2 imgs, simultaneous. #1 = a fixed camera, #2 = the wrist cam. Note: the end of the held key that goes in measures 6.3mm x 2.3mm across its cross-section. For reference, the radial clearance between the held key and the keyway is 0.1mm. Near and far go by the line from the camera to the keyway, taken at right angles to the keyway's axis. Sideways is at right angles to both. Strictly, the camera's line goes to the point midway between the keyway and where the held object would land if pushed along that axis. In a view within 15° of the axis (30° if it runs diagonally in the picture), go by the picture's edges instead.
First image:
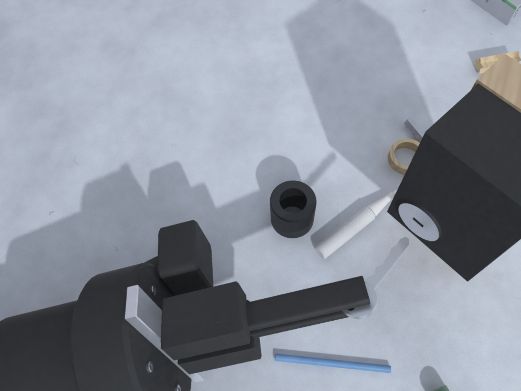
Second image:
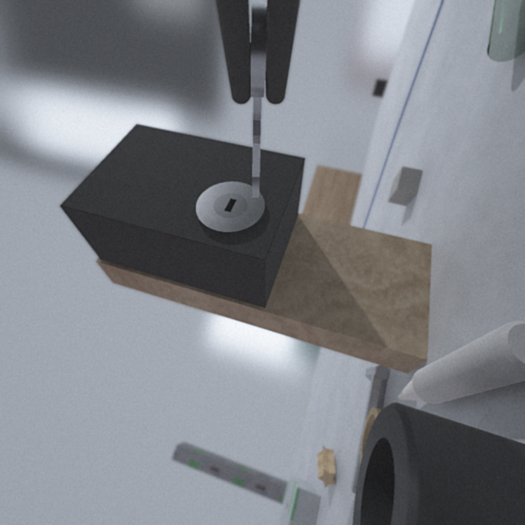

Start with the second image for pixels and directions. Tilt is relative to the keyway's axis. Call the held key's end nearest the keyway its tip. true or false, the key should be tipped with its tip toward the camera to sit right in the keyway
false

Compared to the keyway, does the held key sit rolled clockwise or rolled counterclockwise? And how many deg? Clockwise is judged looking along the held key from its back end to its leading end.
counterclockwise, 19°

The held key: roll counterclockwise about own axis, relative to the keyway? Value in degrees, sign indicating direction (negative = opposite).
+19

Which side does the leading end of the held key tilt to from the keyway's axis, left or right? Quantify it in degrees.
left, 3°

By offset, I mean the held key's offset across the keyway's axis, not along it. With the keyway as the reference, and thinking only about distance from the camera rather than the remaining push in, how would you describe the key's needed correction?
Further from the camera

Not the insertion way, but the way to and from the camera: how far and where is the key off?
2.7 mm too close to the camera
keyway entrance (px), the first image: (418, 222)
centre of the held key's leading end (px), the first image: (407, 238)
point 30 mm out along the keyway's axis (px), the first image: (378, 260)
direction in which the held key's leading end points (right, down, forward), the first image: [0.66, -0.69, 0.30]
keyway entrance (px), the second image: (230, 205)
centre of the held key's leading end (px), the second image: (255, 195)
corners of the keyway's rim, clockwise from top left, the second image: (230, 198), (236, 199), (230, 212), (223, 210)
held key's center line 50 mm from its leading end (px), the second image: (258, 15)
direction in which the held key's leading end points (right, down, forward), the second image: [-0.04, 0.63, 0.77]
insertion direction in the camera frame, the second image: [0.00, 0.56, 0.83]
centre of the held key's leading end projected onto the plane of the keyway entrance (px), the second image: (256, 208)
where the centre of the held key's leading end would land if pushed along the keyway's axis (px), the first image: (415, 230)
